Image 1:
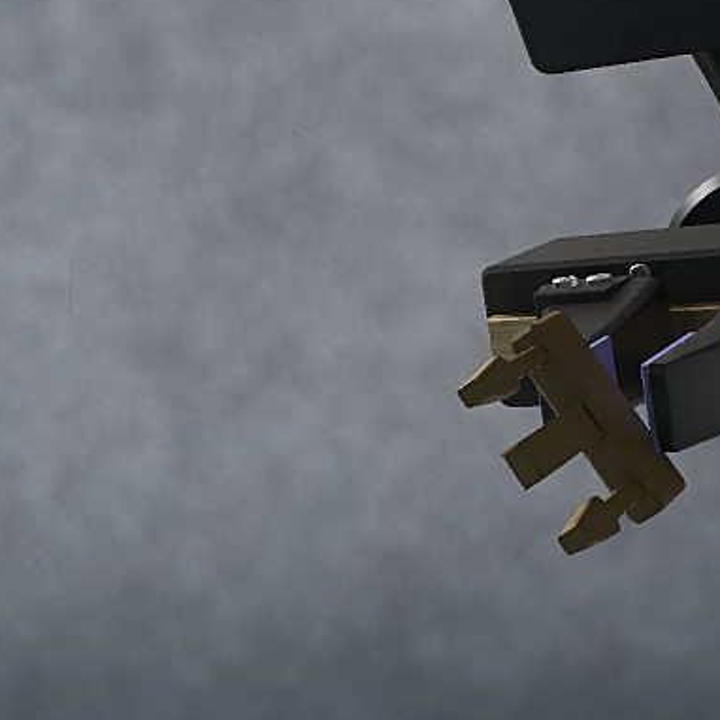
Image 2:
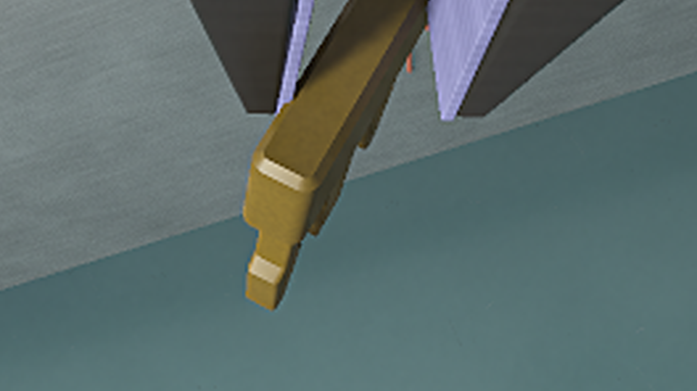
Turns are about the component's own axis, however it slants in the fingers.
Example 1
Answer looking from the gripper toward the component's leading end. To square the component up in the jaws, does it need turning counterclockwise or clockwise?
counterclockwise

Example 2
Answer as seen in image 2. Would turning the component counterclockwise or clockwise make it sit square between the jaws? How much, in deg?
30° counterclockwise

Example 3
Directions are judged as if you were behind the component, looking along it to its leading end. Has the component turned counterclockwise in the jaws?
no
